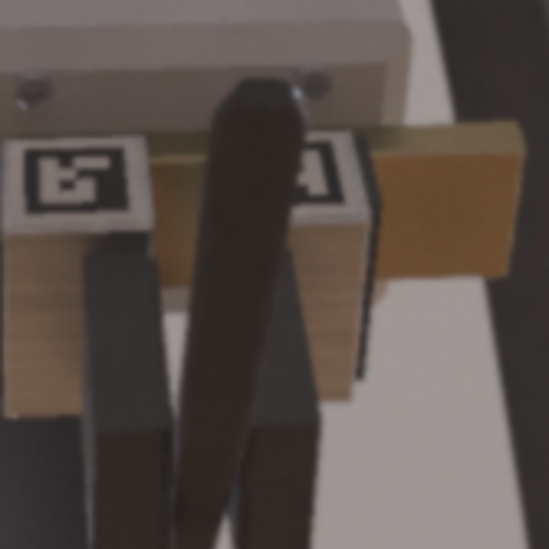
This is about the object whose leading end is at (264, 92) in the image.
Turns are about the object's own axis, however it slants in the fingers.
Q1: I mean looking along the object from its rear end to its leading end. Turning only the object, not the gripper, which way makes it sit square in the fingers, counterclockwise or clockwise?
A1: clockwise

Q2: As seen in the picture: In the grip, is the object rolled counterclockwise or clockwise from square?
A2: clockwise

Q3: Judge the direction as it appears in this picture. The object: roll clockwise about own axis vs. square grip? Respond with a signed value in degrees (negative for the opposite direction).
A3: 6

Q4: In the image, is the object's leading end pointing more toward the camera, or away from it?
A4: toward
